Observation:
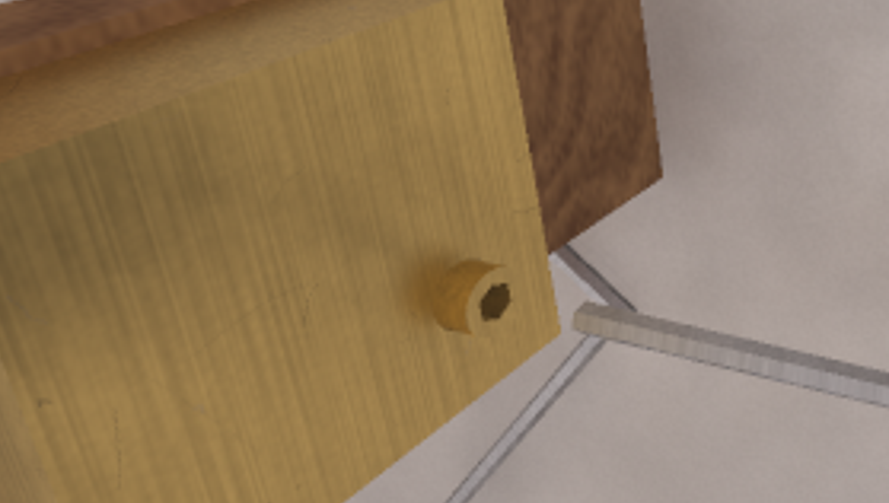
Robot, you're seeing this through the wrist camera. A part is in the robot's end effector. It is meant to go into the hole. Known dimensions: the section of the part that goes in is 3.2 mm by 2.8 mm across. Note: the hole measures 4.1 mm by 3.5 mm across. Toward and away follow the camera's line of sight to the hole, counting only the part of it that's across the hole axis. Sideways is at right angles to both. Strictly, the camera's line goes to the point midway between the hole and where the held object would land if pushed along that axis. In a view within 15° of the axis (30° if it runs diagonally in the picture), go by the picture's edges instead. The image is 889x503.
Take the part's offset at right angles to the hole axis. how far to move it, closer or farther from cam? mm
closer, 2 mm
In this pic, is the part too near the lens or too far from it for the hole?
Too far
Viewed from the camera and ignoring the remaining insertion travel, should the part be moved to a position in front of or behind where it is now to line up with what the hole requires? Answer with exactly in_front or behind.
in_front
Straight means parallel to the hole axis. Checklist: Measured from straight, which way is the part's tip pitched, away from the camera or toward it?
The tip is pitched 3° toward the camera.
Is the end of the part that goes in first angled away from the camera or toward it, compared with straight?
toward
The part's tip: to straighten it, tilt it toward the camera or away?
Away, by 3°.
